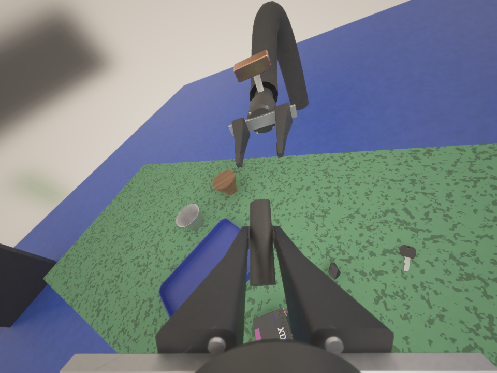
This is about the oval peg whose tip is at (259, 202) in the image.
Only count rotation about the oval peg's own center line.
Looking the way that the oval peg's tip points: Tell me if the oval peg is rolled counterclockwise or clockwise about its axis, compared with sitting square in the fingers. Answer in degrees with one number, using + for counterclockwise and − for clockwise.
27.3
